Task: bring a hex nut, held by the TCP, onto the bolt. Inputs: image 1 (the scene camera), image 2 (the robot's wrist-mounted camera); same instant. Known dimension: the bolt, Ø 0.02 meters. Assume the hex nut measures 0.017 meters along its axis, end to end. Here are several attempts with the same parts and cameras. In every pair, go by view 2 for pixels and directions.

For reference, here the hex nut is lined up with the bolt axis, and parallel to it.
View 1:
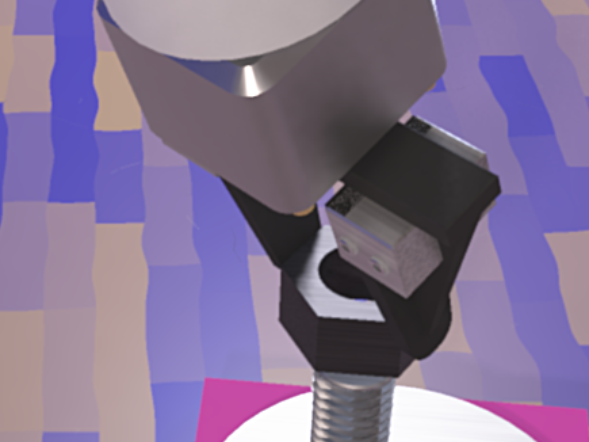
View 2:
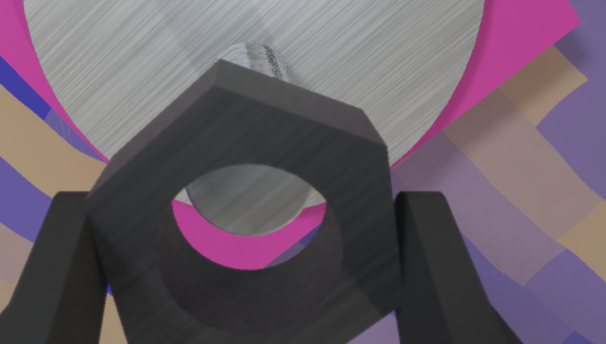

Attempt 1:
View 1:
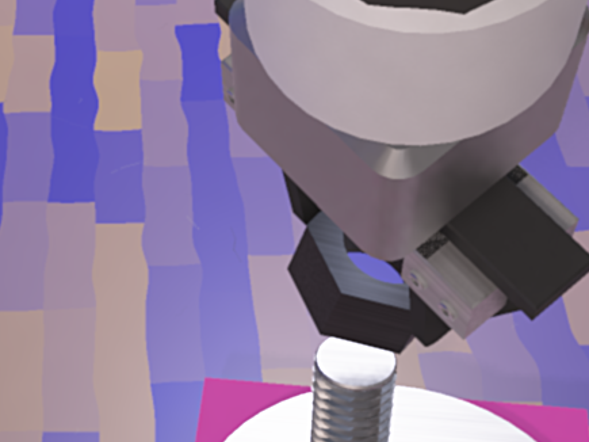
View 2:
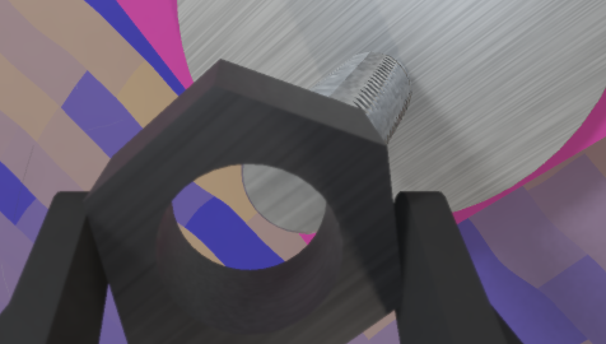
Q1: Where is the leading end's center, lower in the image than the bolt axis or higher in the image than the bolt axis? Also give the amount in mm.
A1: 2.8 mm higher
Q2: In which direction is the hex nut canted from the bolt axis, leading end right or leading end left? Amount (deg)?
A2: 19° left
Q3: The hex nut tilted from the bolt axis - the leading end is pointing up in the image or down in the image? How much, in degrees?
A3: 0°
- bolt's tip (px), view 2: [297, 178]

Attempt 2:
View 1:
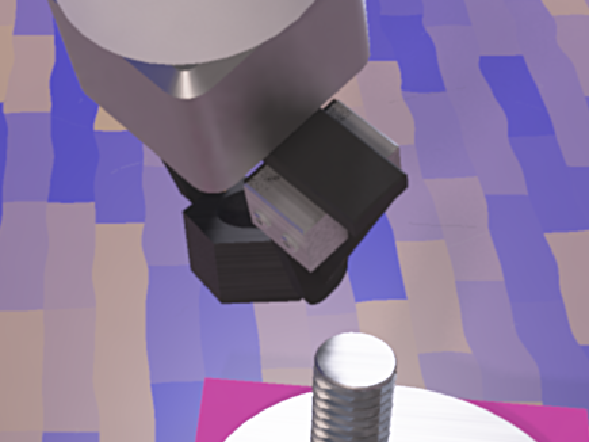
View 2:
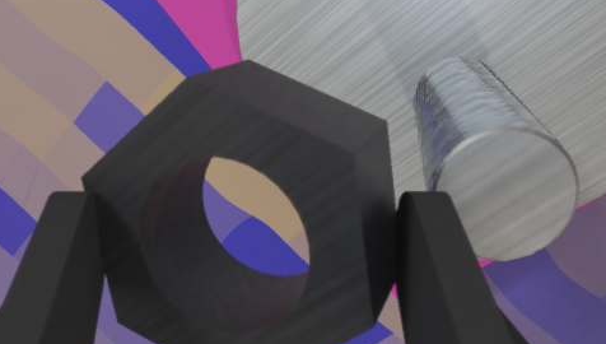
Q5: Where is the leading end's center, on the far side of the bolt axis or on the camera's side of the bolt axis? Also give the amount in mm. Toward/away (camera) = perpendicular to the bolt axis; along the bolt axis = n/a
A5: 3.1 mm to the camera's side
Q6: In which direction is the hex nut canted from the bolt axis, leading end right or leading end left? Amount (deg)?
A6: 11° right
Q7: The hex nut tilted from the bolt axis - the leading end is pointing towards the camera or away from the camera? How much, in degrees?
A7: 2° away
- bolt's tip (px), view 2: [504, 197]

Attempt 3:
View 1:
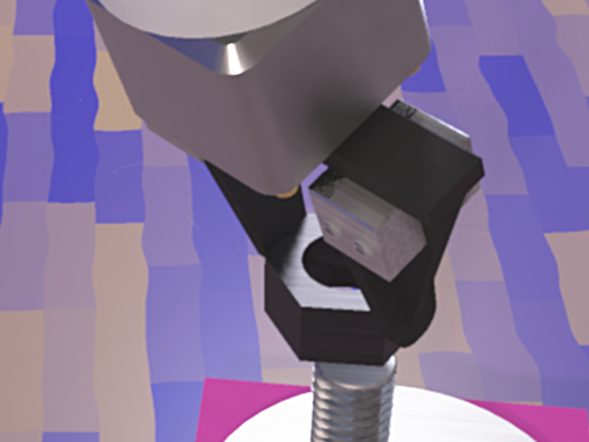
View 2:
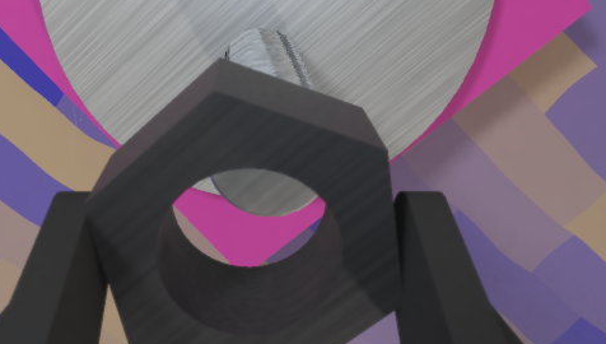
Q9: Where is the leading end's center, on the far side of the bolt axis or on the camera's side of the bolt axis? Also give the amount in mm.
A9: 1.5 mm to the far side
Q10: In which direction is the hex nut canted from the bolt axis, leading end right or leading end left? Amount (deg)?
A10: 0°
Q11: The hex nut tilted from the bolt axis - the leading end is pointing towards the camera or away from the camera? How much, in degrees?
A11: 1° towards
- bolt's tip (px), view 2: [270, 157]

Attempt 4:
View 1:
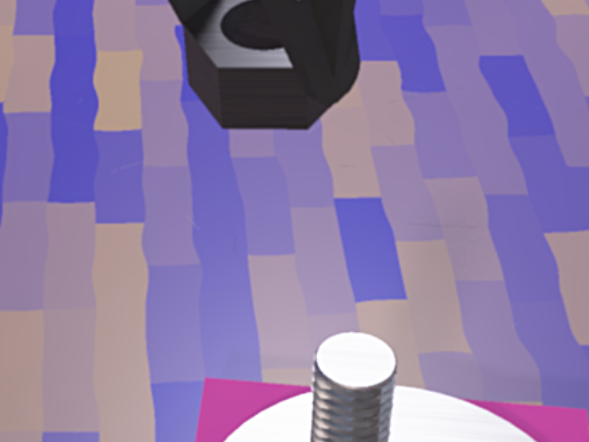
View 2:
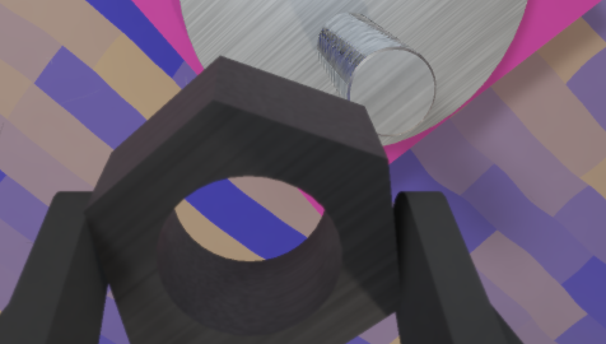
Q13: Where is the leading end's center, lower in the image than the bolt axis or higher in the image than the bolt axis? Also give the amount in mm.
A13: 0.2 mm lower
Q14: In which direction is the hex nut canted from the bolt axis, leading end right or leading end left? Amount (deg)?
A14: 0°
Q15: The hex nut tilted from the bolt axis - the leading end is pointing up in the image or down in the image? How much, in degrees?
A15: 5° up
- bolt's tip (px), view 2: [392, 93]

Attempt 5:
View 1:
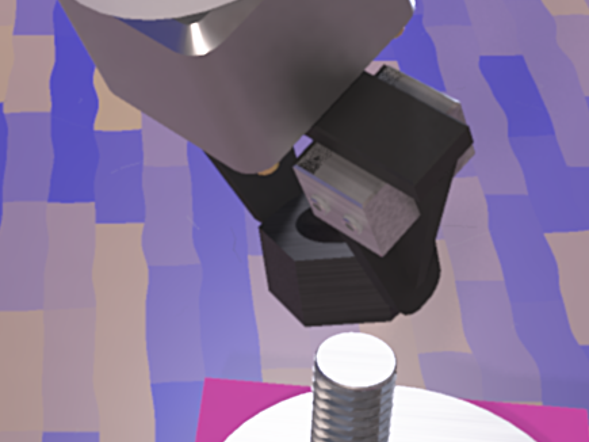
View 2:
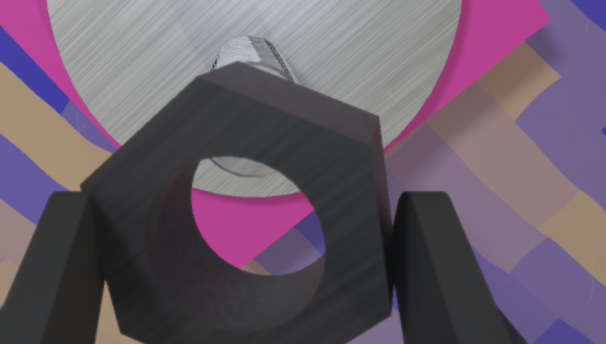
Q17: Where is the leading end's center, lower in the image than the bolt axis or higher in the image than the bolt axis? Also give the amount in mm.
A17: 6.0 mm lower
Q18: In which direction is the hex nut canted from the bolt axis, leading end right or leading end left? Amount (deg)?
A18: 13° right
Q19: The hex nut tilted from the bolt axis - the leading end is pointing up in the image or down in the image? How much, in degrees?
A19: 0°
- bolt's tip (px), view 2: [250, 121]
